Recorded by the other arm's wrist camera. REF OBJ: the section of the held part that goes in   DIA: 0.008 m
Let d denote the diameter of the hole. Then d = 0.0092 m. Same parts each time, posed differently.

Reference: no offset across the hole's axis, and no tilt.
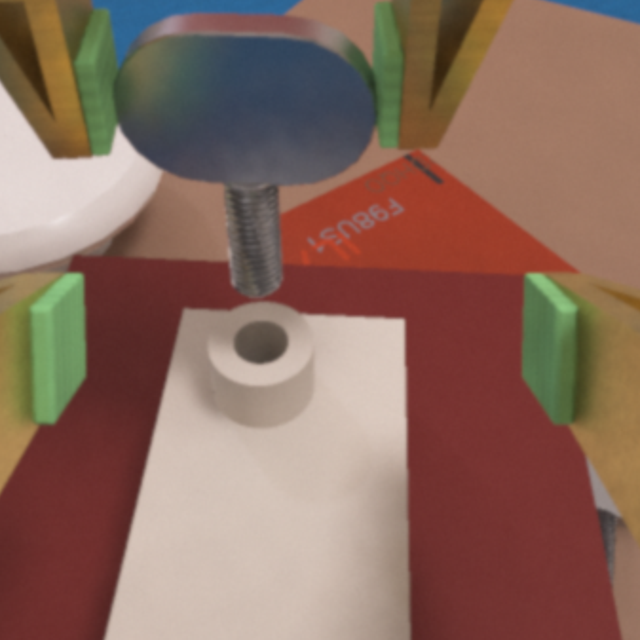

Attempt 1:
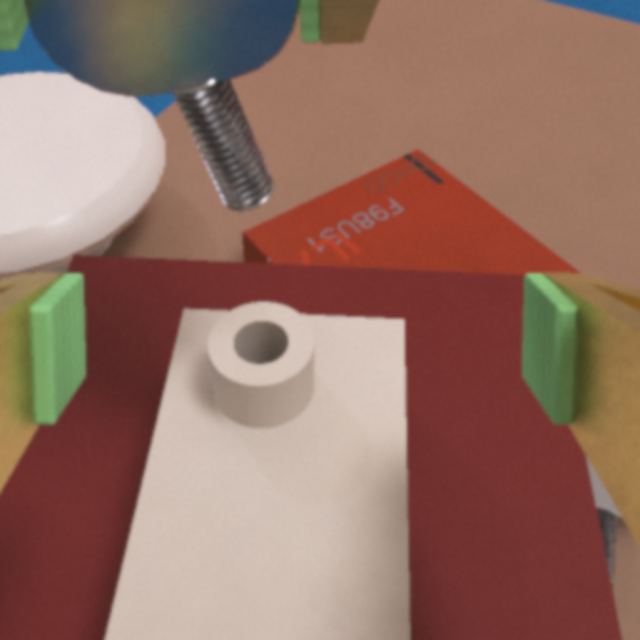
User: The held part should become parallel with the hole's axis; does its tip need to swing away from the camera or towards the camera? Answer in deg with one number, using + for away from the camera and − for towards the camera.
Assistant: 2
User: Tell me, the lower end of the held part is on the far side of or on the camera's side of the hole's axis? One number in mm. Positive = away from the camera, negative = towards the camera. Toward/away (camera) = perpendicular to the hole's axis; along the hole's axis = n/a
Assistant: 2.3
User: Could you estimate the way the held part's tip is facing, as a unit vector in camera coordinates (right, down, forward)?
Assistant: [0.29, 0.76, 0.58]

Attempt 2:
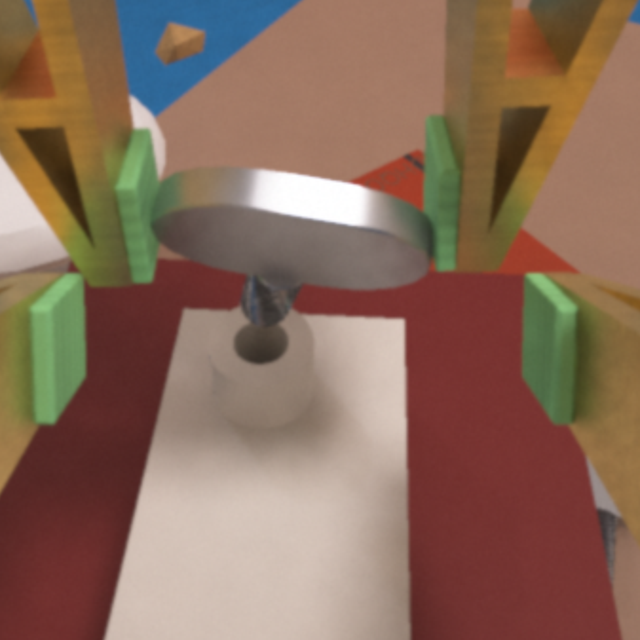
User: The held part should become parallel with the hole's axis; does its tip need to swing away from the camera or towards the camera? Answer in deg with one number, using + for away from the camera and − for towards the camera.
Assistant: -28
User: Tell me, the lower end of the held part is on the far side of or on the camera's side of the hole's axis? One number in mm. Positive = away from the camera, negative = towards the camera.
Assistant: -1.0
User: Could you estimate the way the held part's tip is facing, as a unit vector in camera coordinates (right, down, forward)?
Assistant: [-0.14, 0.42, 0.90]

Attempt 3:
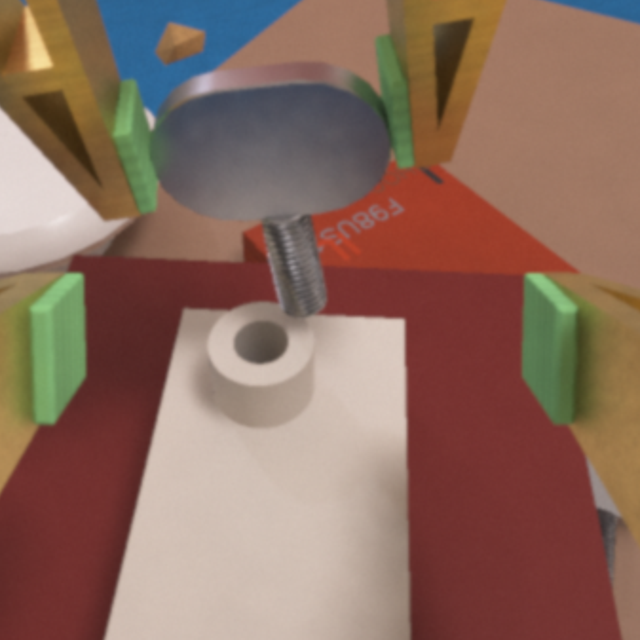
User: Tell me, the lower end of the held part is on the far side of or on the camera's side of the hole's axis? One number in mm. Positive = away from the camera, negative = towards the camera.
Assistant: 4.8
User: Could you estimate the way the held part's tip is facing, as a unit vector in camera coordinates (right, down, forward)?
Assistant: [0.14, 0.78, 0.61]

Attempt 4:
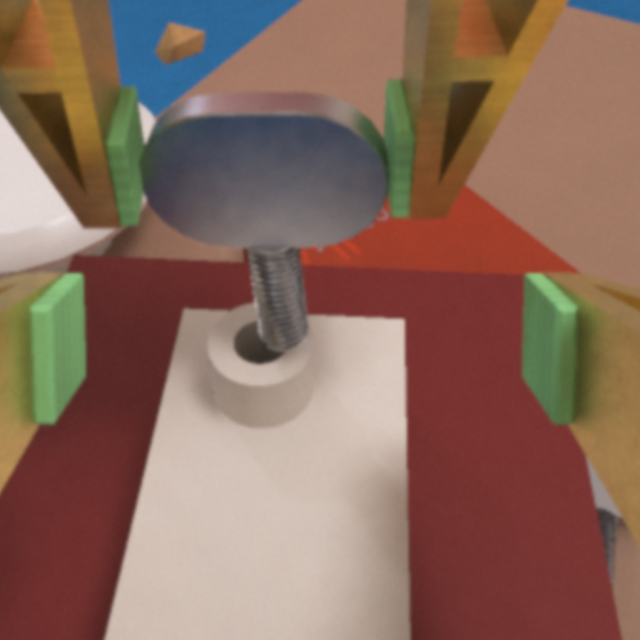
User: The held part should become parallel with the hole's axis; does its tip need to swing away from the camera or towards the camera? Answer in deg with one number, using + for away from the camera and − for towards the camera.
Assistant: 1
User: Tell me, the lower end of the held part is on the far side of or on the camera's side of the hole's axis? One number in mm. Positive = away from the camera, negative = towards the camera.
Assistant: -0.9
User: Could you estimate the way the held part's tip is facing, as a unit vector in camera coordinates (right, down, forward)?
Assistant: [0.07, 0.80, 0.60]

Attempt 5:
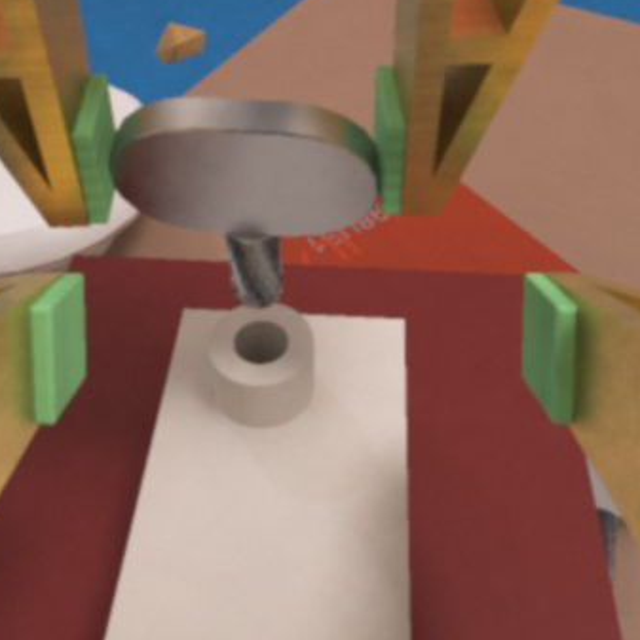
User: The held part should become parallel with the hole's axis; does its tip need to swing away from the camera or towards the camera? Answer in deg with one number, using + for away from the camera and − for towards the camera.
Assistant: -17
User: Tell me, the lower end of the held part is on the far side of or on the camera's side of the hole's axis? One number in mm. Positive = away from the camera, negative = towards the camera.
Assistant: 2.2
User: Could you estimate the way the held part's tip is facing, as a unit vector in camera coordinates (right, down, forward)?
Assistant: [0.01, 0.58, 0.81]

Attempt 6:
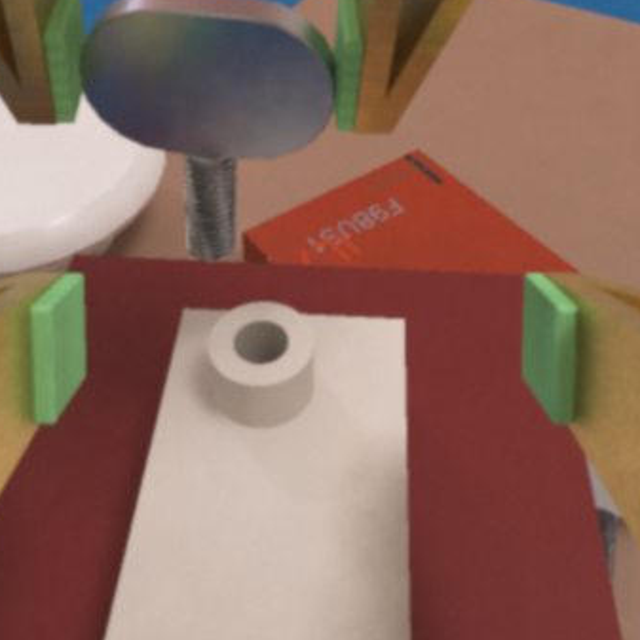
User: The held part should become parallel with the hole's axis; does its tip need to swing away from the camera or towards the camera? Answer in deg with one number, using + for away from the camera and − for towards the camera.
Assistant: -4
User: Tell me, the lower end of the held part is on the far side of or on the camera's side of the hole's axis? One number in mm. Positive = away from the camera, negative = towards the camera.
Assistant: 7.9
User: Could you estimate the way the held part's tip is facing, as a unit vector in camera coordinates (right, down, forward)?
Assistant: [-0.06, 0.75, 0.66]

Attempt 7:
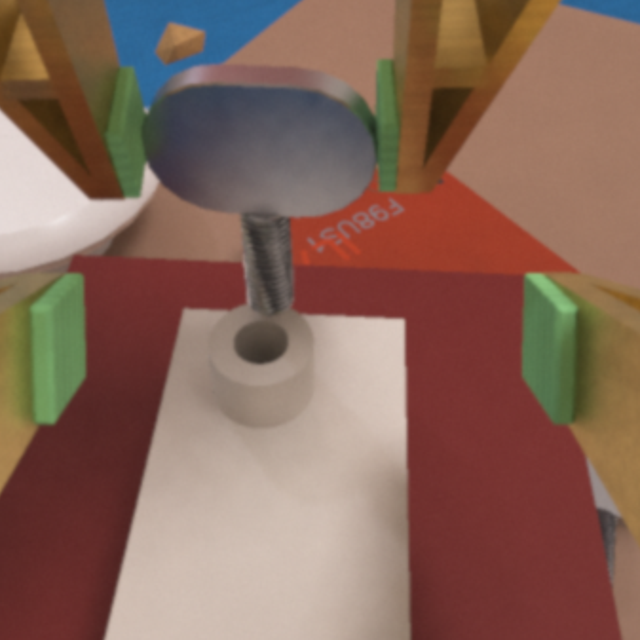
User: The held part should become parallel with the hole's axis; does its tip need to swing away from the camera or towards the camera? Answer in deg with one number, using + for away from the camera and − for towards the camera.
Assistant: 0
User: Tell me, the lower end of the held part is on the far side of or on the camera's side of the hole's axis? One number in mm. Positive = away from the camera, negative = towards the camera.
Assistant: 7.1
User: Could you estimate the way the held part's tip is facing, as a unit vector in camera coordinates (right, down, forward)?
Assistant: [0.03, 0.79, 0.61]
